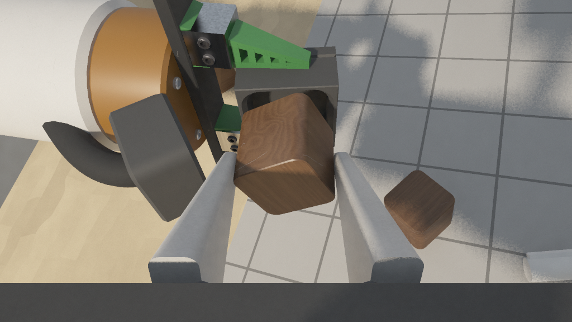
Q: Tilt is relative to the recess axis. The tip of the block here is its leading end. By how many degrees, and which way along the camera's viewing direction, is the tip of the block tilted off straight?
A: 4° away from the camera
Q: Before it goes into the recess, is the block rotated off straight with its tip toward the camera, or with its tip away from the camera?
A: It's rotated with its tip away from the camera.
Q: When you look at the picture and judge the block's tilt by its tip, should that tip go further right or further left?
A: The tip should go further left.
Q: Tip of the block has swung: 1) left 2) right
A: 2
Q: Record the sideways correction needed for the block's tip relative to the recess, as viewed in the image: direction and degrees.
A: Left, 2°
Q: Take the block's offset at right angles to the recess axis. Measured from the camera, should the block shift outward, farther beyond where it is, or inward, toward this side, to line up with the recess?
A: Outward
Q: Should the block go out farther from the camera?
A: Yes
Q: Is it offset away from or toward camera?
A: Toward
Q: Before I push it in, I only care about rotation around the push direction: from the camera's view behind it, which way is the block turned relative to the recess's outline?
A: Counterclockwise
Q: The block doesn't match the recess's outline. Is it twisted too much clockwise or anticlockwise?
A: anticlockwise
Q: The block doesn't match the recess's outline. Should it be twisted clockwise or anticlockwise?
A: clockwise
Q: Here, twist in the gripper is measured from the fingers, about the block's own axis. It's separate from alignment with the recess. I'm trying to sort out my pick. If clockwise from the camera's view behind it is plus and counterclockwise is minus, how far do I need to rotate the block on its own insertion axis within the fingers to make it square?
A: 30°
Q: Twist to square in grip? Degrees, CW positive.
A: +30°
